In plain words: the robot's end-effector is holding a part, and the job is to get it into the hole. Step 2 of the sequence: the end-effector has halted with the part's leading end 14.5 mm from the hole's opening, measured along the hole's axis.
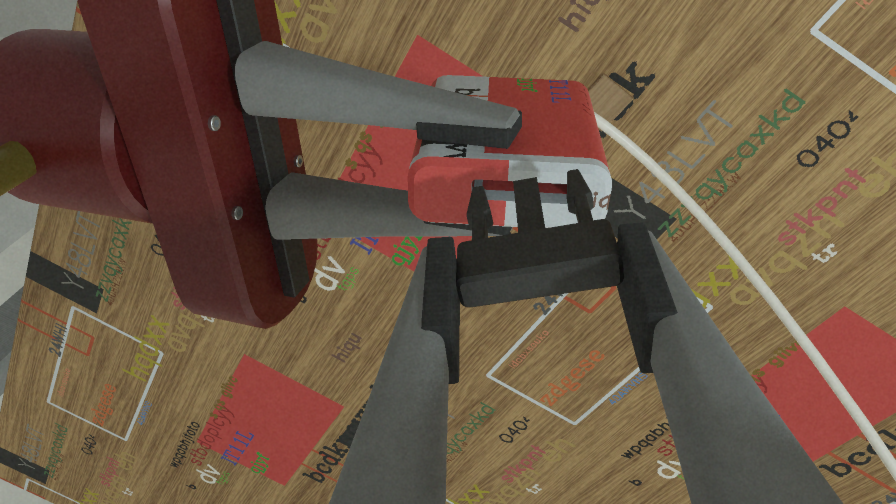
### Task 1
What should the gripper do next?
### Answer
Tilt the part's rear end 2° left, pivoting on its leading end. Roll it 13° clockwise, as seen from its rear end. Move the part 9.8 mm away from the camera. Then push it straight in.
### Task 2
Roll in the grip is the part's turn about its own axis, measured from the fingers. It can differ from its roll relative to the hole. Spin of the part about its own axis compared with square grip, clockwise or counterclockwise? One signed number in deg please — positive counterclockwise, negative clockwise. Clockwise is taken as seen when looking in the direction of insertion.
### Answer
+6
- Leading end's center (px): [526, 187]
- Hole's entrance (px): [527, 192]
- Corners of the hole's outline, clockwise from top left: [471, 179], [585, 185], [582, 204], [471, 199]
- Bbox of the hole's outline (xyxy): [471, 179, 585, 204]
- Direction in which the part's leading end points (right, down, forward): [0.03, -0.56, 0.83]
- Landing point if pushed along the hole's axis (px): [525, 163]
